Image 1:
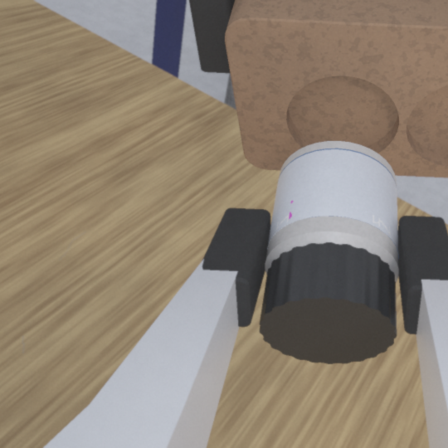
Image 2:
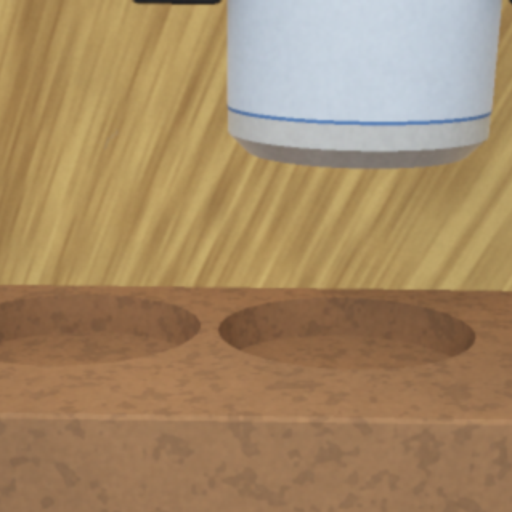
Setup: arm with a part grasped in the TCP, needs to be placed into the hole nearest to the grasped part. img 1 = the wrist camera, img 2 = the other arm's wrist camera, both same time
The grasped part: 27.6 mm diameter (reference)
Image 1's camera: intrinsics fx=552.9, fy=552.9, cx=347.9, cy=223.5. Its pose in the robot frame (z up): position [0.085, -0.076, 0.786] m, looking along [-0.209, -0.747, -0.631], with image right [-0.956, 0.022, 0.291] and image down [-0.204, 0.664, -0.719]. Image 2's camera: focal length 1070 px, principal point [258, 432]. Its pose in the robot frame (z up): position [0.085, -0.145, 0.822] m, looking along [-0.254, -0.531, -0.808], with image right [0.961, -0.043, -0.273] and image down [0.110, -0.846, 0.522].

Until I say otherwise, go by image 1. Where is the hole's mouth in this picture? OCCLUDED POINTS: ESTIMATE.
[342, 122]
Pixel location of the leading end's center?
[337, 178]
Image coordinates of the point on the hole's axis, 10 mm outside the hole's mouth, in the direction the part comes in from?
[341, 149]
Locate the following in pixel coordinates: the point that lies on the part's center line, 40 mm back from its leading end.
[328, 328]
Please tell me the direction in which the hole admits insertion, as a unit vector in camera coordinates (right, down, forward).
[0.03, -0.79, 0.62]
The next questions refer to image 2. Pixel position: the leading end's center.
[356, 150]
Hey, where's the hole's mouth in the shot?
[345, 329]
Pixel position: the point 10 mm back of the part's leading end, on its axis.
[360, 52]
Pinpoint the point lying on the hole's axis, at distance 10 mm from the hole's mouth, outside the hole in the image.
[349, 243]
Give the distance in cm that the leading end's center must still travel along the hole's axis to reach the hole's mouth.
2.00 cm
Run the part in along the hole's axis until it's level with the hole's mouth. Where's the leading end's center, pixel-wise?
[348, 329]
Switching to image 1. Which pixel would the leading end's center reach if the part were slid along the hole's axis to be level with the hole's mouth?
[341, 121]
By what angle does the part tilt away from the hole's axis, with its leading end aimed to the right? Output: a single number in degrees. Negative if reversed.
0
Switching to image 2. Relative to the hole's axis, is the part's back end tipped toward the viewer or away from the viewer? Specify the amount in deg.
Toward, 1°
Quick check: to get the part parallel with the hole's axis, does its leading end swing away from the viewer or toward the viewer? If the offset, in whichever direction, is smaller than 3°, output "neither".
neither
